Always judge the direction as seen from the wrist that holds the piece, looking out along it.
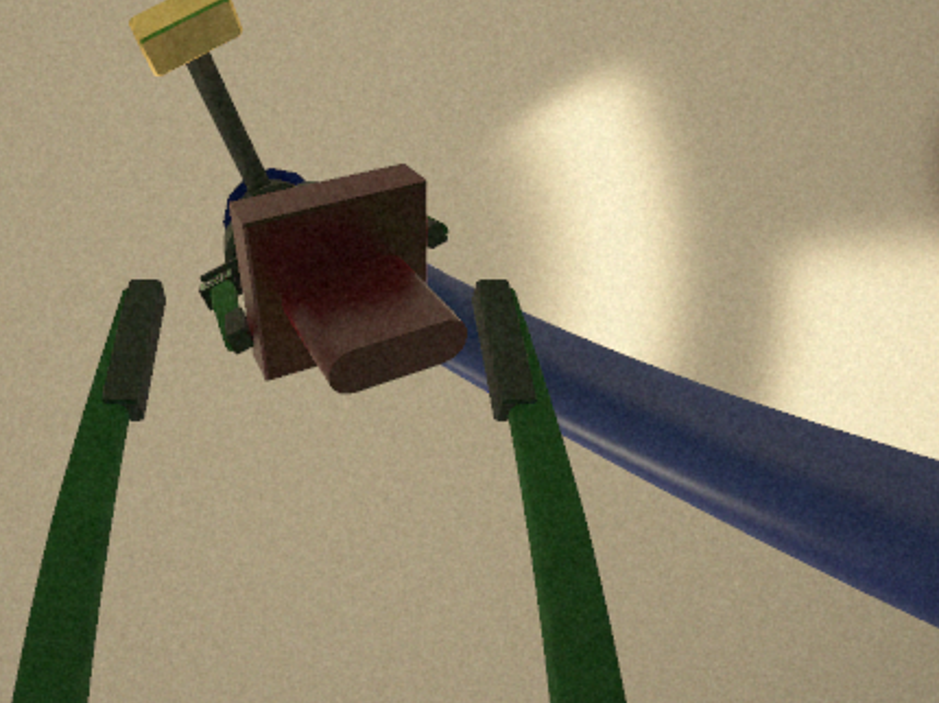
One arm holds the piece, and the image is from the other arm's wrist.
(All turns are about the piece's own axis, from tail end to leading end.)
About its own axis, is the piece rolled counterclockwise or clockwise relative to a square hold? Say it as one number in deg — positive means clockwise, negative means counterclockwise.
-18
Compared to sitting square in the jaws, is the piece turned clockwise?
No
